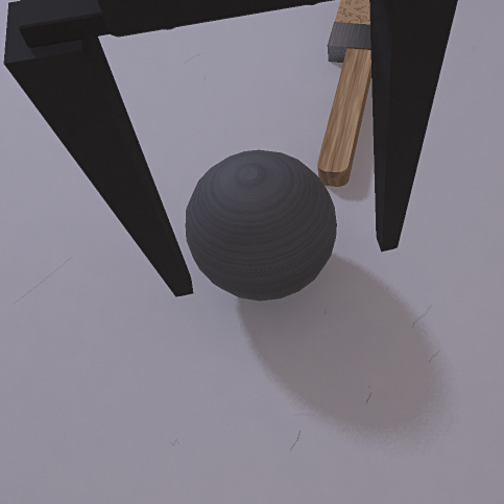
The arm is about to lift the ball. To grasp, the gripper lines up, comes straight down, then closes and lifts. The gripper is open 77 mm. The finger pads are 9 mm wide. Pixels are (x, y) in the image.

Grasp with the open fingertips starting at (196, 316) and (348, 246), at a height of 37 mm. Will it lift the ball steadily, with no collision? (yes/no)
no
